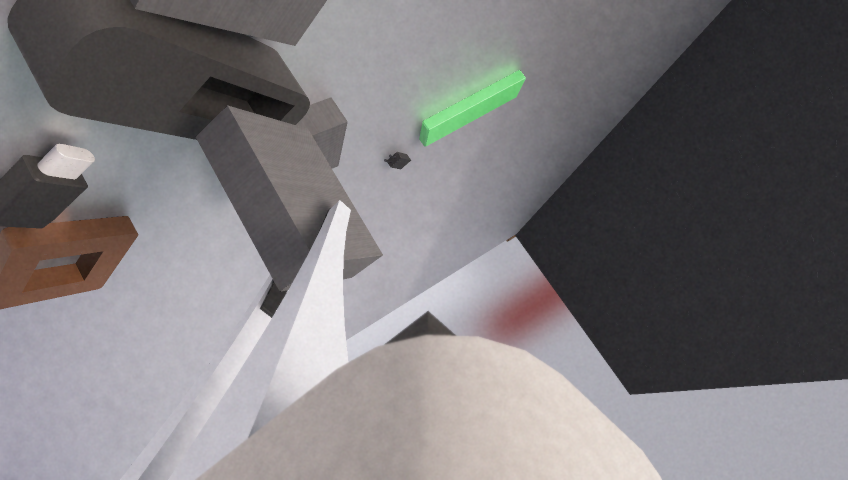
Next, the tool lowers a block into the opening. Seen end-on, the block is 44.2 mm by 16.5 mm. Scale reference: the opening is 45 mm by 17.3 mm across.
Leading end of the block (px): (257, 132)
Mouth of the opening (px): (242, 108)
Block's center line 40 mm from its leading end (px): (308, 223)
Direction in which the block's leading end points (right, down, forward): [-0.52, -0.84, 0.18]
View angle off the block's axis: 61 deg
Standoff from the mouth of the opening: 11.3 mm
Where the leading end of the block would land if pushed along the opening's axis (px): (242, 108)
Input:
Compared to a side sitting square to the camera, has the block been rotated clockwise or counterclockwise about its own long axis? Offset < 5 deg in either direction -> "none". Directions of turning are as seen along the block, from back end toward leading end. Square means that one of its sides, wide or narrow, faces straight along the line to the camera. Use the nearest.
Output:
Counterclockwise
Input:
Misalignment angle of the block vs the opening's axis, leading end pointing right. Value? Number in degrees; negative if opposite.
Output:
2
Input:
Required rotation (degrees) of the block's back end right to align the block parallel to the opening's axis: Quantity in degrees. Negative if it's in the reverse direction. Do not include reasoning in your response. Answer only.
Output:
2
